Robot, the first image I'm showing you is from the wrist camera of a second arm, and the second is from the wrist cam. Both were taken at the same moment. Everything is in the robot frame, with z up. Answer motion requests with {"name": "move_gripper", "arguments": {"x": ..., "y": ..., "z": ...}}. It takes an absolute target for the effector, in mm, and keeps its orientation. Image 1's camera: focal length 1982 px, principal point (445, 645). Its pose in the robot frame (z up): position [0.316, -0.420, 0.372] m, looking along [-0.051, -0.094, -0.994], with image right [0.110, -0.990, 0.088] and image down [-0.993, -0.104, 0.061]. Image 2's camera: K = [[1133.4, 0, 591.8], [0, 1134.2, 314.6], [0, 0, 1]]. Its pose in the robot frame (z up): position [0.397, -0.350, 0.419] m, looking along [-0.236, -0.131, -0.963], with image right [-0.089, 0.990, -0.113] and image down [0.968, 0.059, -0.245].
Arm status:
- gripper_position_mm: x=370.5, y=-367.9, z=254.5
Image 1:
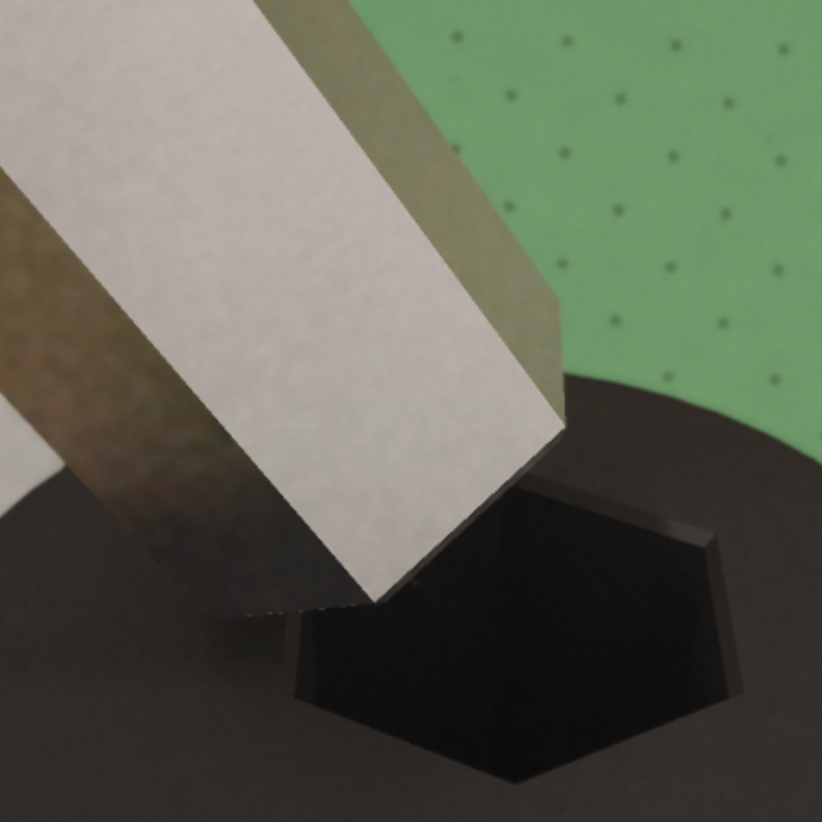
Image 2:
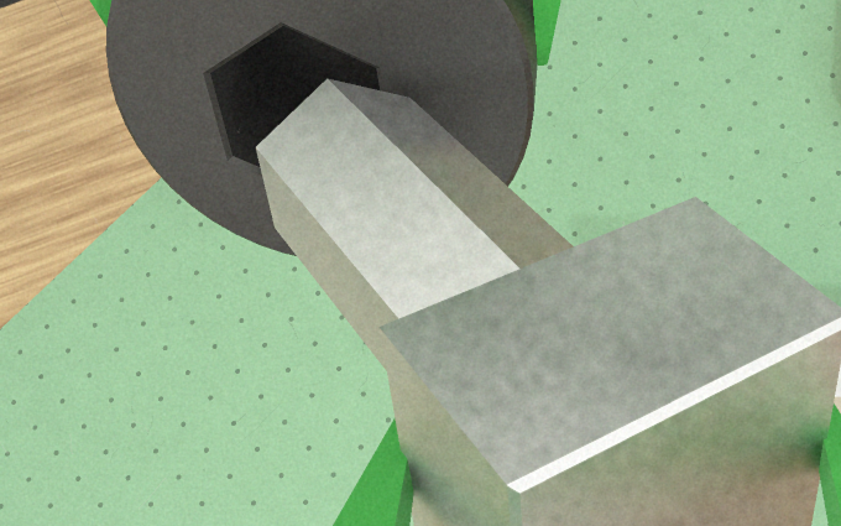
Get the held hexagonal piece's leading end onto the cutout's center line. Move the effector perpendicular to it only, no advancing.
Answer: {"name": "move_gripper", "arguments": {"x": 369.1, "y": -376.5, "z": 258.5}}
